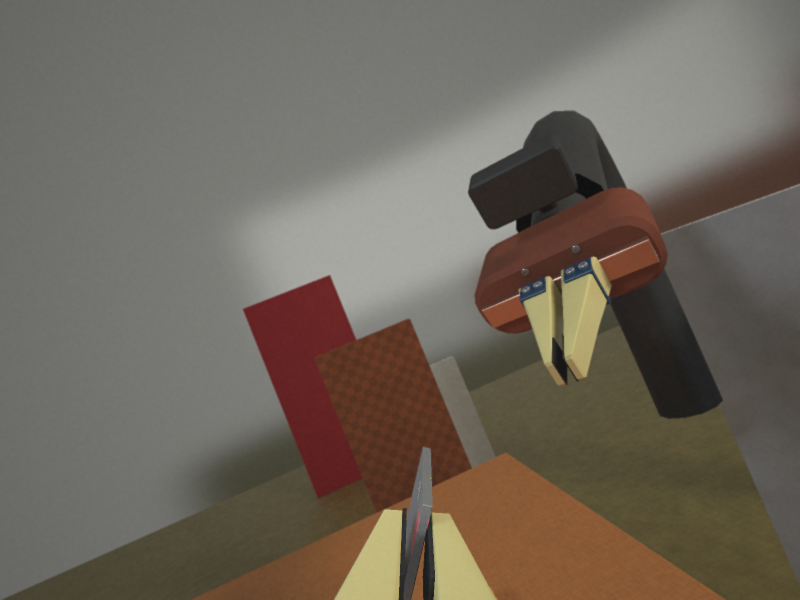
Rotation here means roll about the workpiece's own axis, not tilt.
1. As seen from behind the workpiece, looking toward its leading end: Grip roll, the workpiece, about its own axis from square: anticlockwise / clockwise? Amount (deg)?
9° clockwise

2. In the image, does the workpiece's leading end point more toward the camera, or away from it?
Away

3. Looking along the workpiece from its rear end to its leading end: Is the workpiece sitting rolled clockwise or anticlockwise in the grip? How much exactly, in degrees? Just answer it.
9° clockwise
